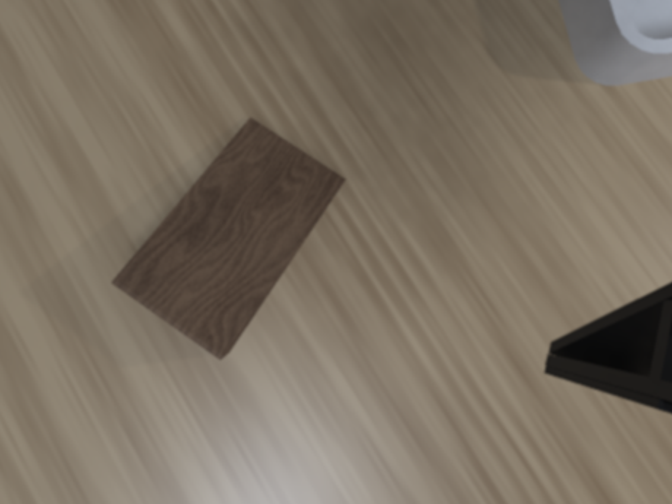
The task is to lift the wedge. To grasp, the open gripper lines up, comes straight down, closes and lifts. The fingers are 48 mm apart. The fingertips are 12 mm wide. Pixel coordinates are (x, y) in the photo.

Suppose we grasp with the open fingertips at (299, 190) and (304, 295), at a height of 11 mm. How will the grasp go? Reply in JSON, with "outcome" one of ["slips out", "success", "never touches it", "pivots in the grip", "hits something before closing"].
{"outcome": "slips out"}
